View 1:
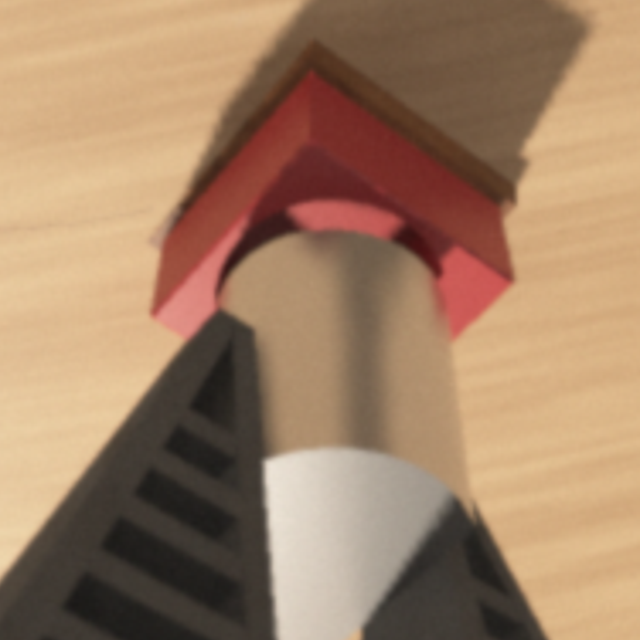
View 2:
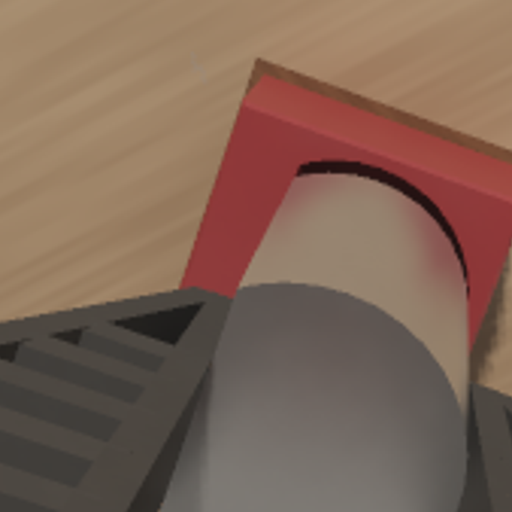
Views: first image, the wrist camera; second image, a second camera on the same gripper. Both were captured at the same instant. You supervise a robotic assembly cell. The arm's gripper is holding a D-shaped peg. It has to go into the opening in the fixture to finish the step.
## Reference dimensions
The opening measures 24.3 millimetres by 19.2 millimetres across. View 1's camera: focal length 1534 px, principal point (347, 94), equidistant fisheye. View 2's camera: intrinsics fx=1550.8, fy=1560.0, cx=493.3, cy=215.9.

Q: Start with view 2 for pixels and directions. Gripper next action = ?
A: It's lined up and straight, so slide it straight in.
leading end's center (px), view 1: (331, 330)
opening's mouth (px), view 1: (331, 301)
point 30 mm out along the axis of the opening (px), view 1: (333, 487)
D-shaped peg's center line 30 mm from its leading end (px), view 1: (334, 526)
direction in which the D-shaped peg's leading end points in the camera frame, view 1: [-0.02, -0.43, 0.90]
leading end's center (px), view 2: (332, 306)
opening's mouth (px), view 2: (336, 290)
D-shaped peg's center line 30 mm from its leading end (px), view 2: (295, 432)
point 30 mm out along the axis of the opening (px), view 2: (302, 406)
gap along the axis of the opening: 5.3 mm
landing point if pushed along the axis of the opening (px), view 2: (336, 289)
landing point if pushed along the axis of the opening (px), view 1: (331, 302)
